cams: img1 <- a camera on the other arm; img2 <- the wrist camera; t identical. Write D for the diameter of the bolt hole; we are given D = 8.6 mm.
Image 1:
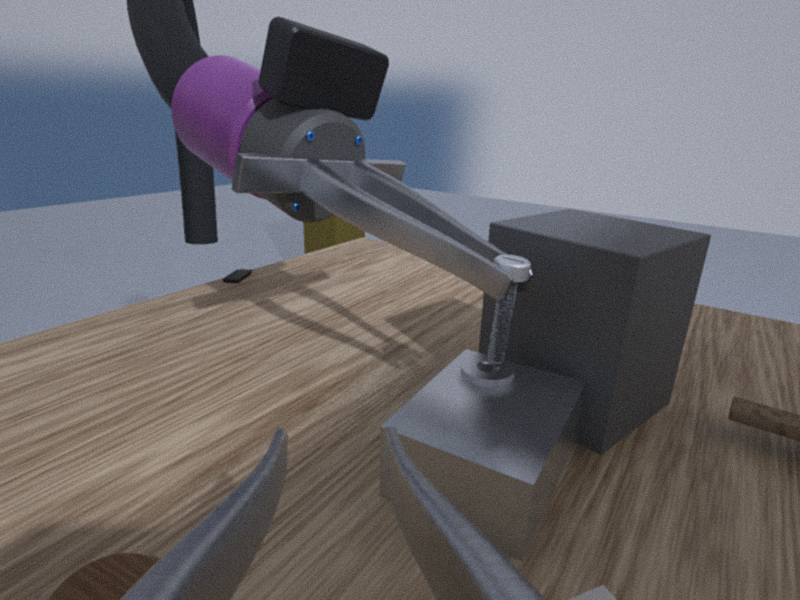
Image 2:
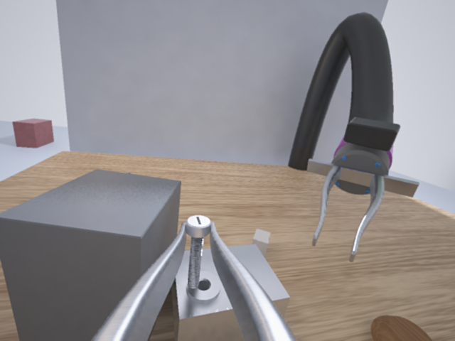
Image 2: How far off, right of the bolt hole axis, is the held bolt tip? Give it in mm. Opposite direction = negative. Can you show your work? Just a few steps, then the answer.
Tip at [193, 284], bolt hole at [203, 284]
Gap along the axis ≈ 0.6 mm
Pushed straight in, it lands at [193, 285]
Its miss has a component of 10.5 px left
Scale that way ≈ 1.46 px/mm
Offset = 10.5 / 1.46 = 7.2 mm
Answer: -7.2

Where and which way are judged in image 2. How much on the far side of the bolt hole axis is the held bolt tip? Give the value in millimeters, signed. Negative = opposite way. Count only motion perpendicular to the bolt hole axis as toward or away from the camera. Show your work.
Image 2: tip at [193, 284], bolt hole at [203, 284]
Image 1: tip at [495, 359], bolt hole at [487, 366]
Let g be the gap along the axis, d the offset away from image 2's camera, and s the offset to the right in image 2
s ≈ -7.1 mm
In image 2 it looks -0.7 mm out along the axis: 0.68 g + 0.73 d + 0.02 s = -0.7
In image 1 it looks 3.6 mm out along the axis: 0.89 g - 0.27 d - 0.38 s = 3.6
Solving: g = 0.6 mm, d = -1.3 mm
Answer: -1.3

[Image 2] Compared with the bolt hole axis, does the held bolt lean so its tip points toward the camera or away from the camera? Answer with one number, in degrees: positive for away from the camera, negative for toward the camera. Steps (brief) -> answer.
Tip at [193, 284]
30 mm back along its center line: [196, 245]
If it were straight, that would be at [197, 247]
The difference has a component of 1.9 px away from the camera
At about 1.04 px/mm, that's 1.9 / 1.04 = 1.8 mm
Its back end leans asin(1.8 / 30) = 3° that way, so its tip points toward the camera
Answer: -3

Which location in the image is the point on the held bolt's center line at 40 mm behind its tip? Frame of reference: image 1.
[509, 277]

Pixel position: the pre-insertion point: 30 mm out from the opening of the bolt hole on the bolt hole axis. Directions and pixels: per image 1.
[493, 304]

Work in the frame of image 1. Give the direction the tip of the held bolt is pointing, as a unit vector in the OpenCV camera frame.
[-0.09, 0.92, 0.38]

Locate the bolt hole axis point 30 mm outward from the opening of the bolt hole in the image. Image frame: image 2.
[208, 248]

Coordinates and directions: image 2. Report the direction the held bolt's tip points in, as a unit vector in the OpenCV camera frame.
[-0.11, 0.96, 0.24]

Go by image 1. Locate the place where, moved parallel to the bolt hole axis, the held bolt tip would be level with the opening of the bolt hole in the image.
[495, 360]
